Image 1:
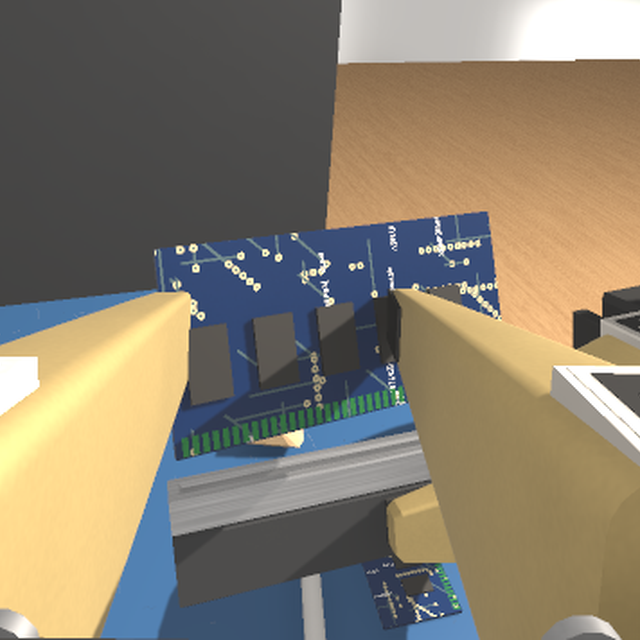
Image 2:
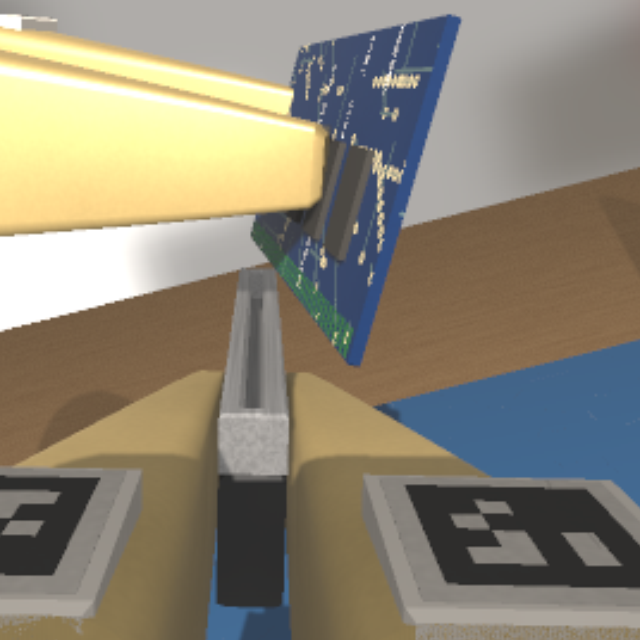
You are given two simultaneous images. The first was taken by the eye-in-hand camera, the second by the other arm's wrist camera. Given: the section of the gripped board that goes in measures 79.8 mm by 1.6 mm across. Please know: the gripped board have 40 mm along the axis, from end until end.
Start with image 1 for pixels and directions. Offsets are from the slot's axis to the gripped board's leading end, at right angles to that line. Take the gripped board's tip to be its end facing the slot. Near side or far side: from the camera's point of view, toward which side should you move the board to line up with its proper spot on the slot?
Near side
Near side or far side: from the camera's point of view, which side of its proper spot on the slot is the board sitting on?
Far side
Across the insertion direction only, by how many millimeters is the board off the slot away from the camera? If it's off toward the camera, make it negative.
+4.3 mm
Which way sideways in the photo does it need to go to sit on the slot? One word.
right
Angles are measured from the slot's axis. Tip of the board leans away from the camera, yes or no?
No
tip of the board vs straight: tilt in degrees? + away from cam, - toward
-12°
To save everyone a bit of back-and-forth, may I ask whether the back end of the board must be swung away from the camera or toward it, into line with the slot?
Toward
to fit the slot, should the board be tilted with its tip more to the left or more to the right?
left
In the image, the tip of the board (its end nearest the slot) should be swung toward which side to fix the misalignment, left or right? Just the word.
left
